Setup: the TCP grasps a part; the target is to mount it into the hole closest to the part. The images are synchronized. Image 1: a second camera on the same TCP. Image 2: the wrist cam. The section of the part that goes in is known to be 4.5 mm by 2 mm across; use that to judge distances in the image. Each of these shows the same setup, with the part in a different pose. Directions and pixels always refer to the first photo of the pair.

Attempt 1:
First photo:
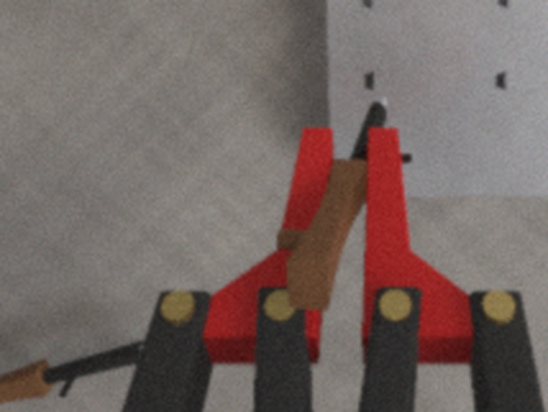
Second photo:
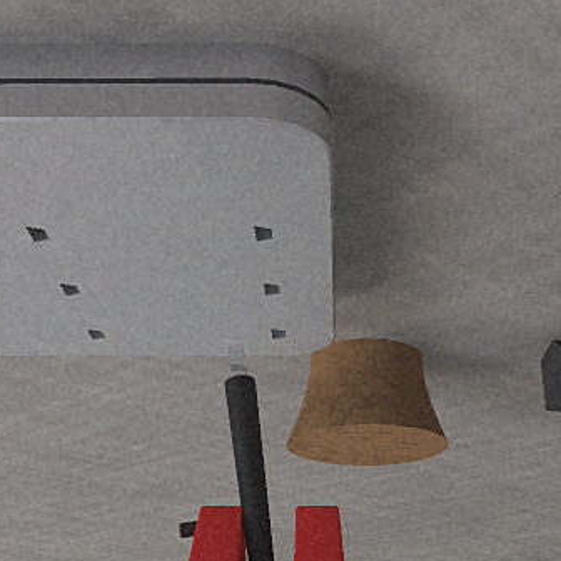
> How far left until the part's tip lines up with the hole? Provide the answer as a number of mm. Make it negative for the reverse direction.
+3
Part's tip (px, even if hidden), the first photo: (382, 103)
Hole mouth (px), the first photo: (368, 81)

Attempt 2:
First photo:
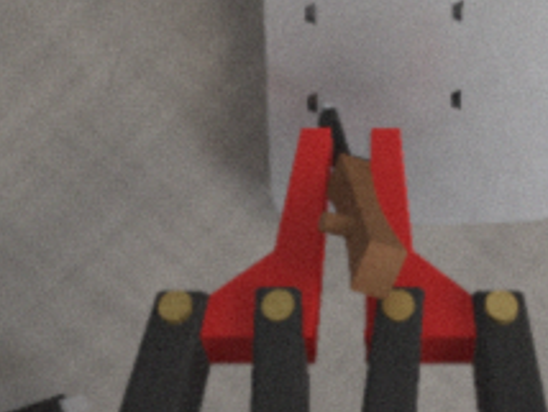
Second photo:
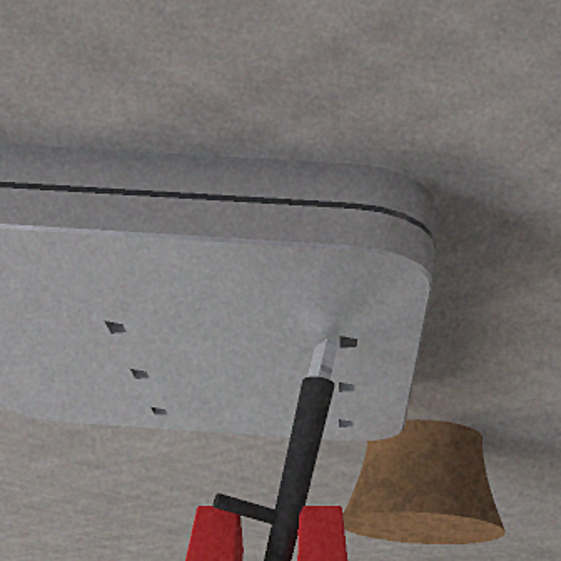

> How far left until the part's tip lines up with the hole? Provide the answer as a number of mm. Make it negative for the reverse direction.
+3
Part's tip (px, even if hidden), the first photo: (324, 110)
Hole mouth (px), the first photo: (312, 103)
